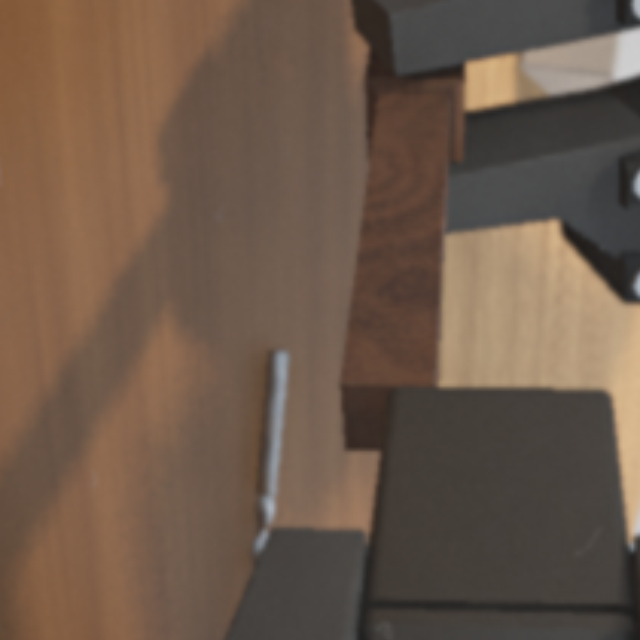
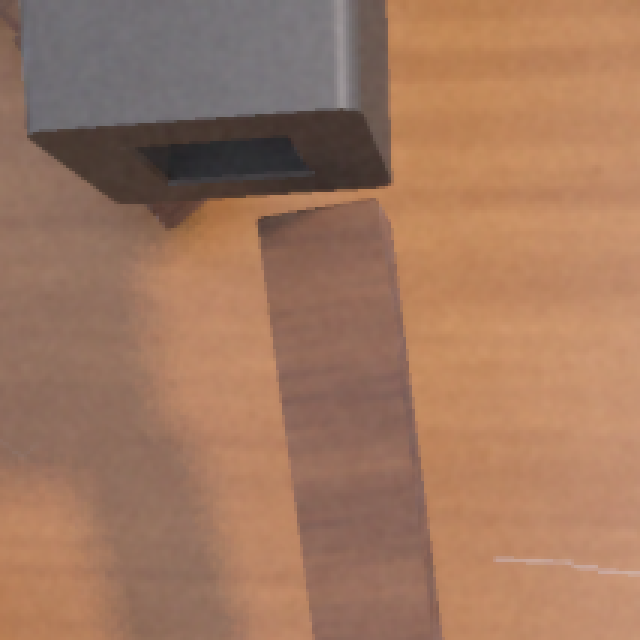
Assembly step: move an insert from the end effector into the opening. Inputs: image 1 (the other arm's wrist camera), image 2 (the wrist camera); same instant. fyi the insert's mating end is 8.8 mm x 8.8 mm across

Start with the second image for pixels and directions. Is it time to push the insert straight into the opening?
Not yet. Swing the insert's back end 5.6 degrees left, pivoting on its leading end. Move the insert 7.0 mm left and 9.5 mm closer to the camera. Then guide it straight in.

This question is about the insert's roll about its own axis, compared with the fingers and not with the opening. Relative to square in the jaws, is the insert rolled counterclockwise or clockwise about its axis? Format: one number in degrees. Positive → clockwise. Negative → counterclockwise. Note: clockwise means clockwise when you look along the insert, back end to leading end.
-4.4

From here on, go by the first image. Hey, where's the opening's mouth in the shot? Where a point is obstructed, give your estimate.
[499, 477]

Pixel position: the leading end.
[388, 419]

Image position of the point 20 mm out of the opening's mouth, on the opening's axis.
[500, 361]

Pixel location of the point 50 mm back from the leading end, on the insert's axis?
[412, 149]

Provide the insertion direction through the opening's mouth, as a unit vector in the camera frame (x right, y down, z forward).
[-0.05, 0.53, -0.84]

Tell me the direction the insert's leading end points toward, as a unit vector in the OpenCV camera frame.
[-0.04, 0.61, -0.79]

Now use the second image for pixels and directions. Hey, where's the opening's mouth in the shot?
[224, 162]

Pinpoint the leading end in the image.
[325, 218]

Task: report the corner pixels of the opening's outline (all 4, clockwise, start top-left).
[131, 149], [284, 137], [309, 175], [171, 184]

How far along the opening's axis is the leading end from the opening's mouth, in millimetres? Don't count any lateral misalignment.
1.9 mm

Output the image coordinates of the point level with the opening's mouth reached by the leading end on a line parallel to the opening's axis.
[324, 192]

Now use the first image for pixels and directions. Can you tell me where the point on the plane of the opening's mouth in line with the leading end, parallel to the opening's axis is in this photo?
[386, 431]
